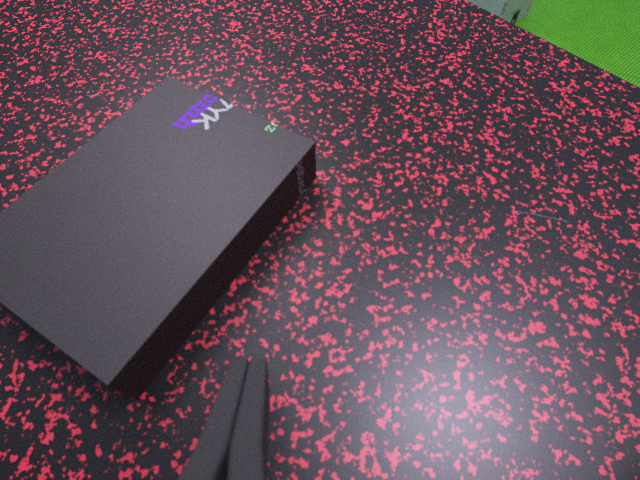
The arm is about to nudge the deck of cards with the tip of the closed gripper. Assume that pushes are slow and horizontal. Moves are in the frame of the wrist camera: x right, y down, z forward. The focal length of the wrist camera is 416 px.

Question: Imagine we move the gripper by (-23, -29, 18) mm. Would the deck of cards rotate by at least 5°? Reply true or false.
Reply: false
